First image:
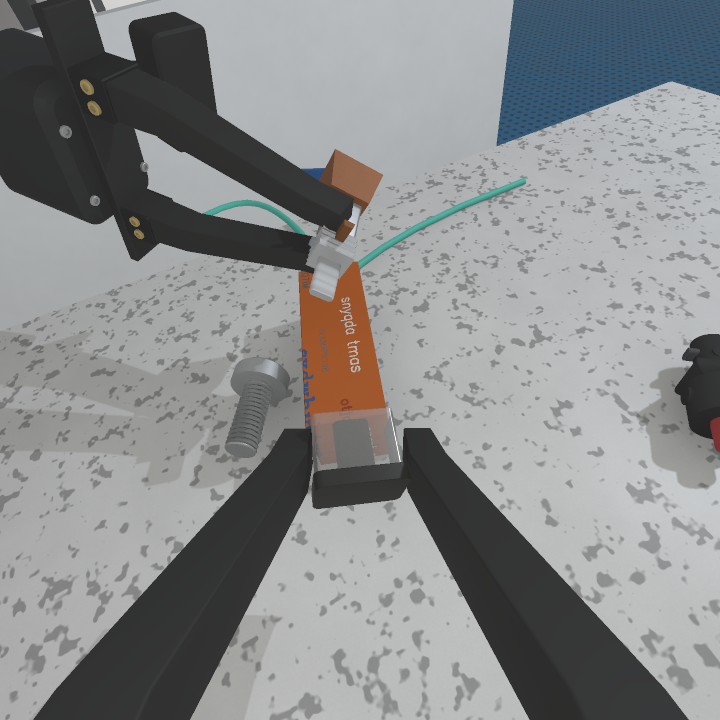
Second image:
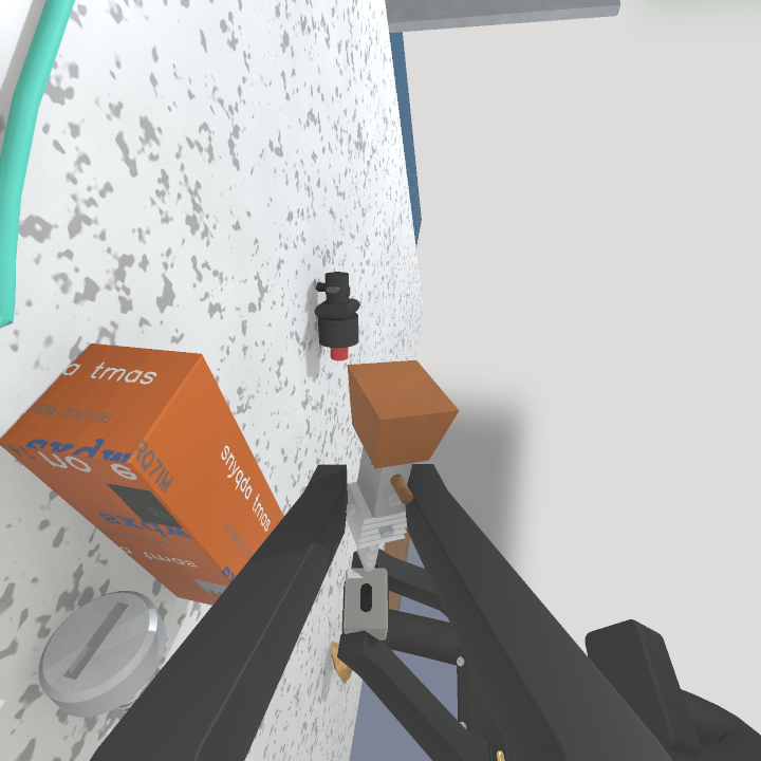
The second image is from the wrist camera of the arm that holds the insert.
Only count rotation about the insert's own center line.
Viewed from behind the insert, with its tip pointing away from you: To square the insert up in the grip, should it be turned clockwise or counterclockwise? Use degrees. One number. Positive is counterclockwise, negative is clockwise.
-20.6

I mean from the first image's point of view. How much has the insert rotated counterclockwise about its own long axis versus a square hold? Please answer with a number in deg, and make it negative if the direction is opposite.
-20.6

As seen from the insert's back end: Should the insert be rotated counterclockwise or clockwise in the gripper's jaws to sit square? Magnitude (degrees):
Clockwise, 20.6°
